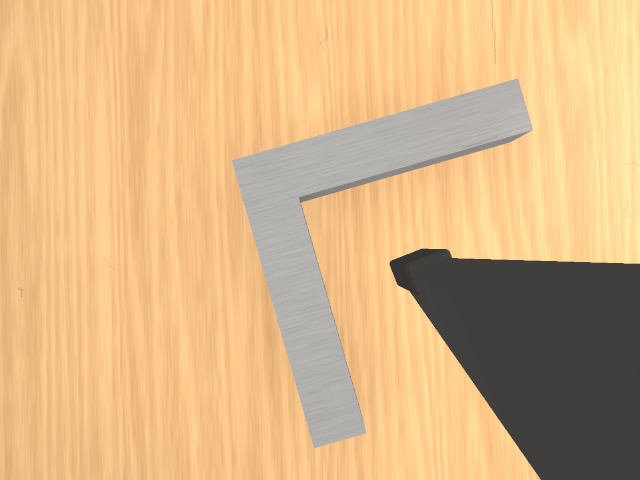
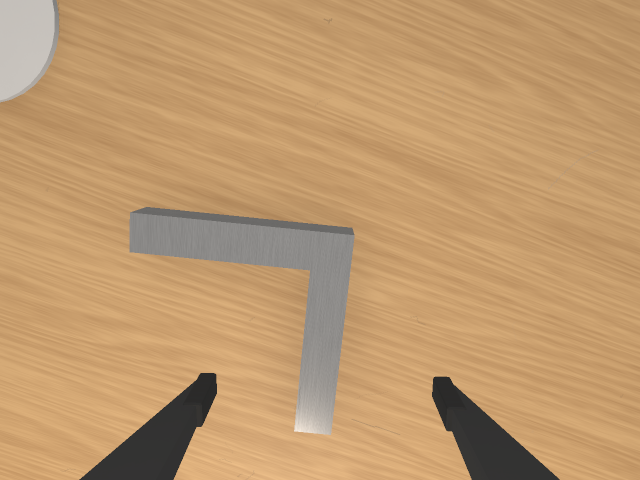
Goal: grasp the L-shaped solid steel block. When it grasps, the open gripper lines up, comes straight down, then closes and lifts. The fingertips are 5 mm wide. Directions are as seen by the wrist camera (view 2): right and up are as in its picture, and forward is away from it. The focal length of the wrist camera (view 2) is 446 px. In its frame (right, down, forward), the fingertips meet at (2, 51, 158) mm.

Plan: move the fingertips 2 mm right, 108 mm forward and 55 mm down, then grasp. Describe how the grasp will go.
It swings in the fingers, since they grip too far from its center of mass.

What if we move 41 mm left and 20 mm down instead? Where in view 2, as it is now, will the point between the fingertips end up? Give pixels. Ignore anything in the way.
(207, 442)

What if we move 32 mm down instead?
(324, 476)

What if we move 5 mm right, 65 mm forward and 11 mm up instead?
(333, 320)

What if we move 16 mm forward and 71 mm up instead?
(323, 189)
